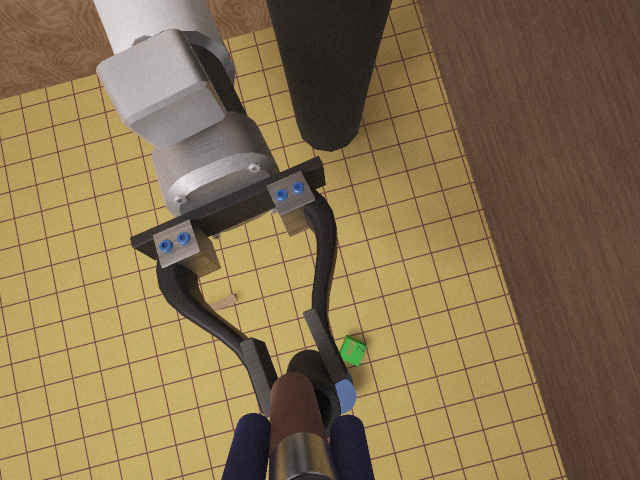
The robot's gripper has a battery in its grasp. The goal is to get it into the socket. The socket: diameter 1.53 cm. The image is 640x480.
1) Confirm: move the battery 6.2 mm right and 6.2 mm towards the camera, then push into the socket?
Not yet. That move goes the wrong way. Swing the battery's back end 6° left and 5° towards the camera, pivoting on its leading end. Shift the battery 6.2 mm right and 6.2 mm away from the camera. Then push it straight in.

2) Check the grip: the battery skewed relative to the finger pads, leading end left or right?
left

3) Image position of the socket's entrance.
(309, 411)

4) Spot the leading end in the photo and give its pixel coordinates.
(292, 393)

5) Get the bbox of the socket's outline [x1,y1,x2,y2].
[287, 388, 332, 435]

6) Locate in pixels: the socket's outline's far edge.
(309, 435)

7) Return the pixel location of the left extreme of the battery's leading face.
(270, 393)

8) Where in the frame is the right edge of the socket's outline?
(332, 412)

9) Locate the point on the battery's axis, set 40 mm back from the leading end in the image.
(302, 475)

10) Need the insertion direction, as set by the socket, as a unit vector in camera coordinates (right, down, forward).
[-0.04, 0.11, 0.99]

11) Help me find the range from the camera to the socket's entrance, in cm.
12.5 cm

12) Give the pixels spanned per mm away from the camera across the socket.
3.1

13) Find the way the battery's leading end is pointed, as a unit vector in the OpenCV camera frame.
[-0.14, 0.03, 0.99]

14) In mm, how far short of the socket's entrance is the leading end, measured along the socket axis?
1.5 mm

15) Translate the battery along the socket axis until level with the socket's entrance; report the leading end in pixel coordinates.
(292, 391)

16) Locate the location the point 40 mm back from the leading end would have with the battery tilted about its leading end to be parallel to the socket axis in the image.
(284, 459)
